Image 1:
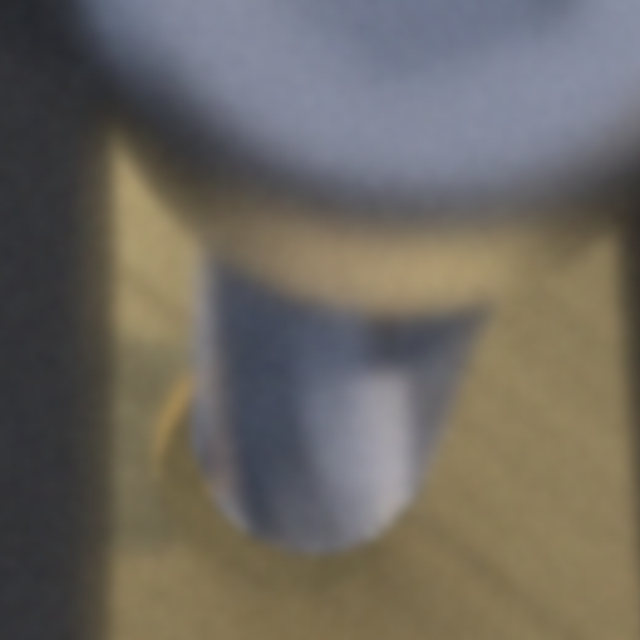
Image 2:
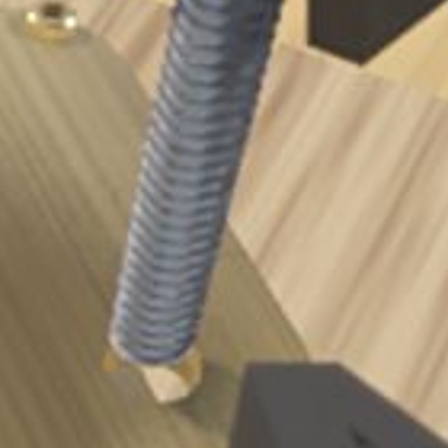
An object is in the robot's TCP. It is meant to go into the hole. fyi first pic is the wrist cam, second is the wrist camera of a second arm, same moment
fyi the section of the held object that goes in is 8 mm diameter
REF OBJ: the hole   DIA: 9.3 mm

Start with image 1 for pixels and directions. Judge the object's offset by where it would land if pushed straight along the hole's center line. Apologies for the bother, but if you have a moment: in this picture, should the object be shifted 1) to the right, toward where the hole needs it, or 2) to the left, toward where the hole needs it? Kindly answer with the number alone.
2
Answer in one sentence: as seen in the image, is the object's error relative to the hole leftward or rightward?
Its error is rightward.
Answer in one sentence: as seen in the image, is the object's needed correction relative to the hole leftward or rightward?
Its needed correction is leftward.
